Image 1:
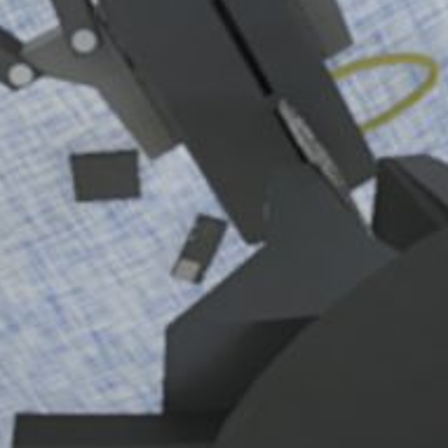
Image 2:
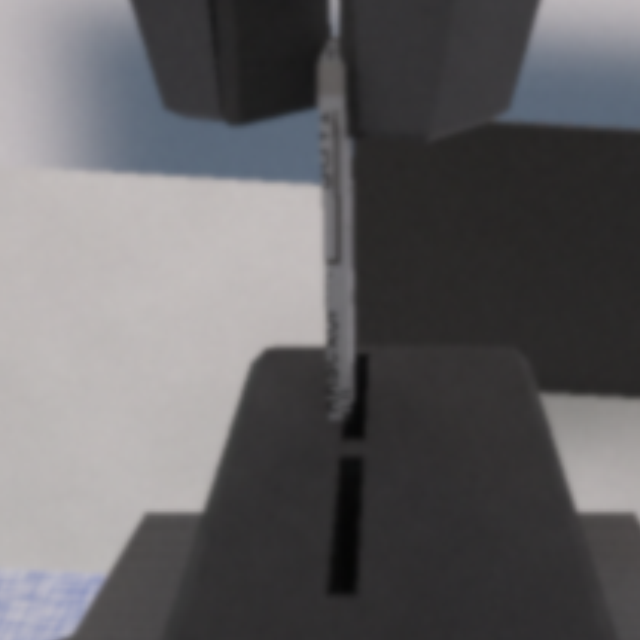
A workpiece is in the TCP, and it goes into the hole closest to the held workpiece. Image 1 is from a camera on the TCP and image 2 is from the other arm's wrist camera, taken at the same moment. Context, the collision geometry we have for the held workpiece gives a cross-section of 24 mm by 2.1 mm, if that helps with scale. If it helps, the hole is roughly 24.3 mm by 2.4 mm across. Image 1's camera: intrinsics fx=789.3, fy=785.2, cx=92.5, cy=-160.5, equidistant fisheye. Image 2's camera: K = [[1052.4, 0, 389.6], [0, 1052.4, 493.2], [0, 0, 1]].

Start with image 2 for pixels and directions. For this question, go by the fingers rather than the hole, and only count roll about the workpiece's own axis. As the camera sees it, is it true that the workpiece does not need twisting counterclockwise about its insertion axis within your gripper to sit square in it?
Yes

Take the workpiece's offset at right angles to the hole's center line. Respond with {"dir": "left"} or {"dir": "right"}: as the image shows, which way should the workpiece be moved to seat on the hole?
{"dir": "right"}

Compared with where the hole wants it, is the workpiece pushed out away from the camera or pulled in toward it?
Pulled in
